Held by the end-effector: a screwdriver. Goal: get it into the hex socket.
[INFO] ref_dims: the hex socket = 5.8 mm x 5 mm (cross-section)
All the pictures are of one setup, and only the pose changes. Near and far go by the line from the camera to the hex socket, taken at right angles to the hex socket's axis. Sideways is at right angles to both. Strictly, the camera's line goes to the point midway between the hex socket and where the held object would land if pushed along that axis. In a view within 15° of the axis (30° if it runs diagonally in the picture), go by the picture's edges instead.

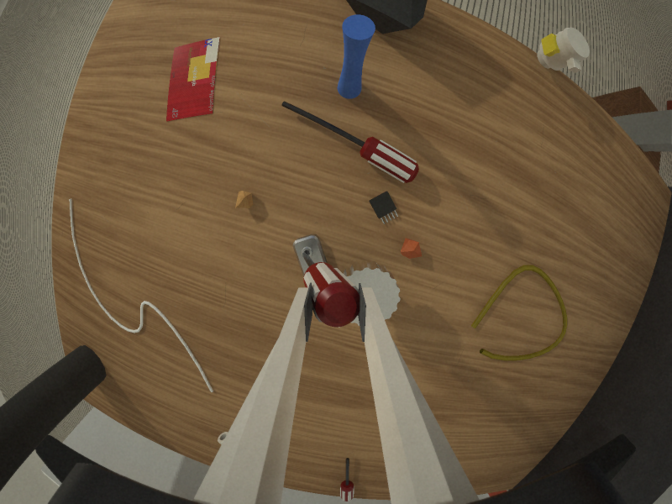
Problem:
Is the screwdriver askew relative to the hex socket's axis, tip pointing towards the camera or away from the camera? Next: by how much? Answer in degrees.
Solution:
9 deg away
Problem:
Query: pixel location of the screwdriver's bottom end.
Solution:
(304, 254)

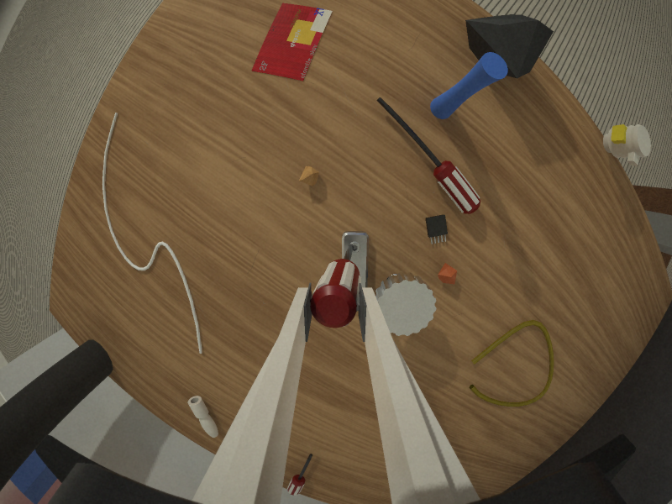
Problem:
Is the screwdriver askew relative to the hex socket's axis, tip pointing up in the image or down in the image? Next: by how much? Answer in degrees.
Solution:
0 deg
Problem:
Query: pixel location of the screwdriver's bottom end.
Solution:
(350, 246)

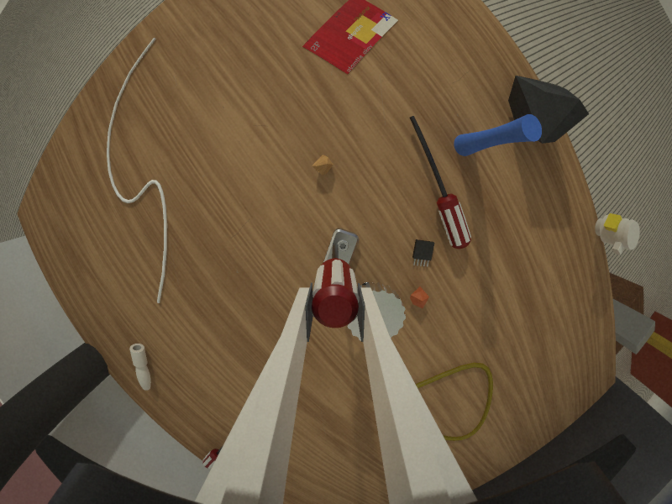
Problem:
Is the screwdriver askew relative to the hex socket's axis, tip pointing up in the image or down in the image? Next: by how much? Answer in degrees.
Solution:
0 deg
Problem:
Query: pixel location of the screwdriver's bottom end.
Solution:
(335, 245)
